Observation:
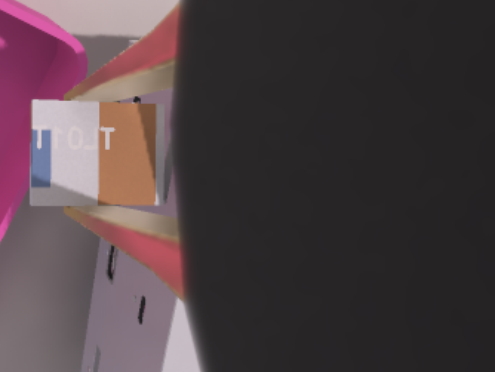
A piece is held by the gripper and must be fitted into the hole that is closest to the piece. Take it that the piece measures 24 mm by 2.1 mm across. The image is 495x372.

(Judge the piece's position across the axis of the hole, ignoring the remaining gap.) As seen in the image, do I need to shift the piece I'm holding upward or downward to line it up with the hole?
upward

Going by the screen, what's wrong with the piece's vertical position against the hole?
It's low

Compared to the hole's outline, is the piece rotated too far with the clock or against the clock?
against

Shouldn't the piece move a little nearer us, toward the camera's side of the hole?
No

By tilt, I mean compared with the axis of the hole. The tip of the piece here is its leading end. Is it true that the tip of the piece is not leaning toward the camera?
No

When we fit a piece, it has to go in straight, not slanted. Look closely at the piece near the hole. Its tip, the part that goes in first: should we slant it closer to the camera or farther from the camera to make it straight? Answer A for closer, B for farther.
B
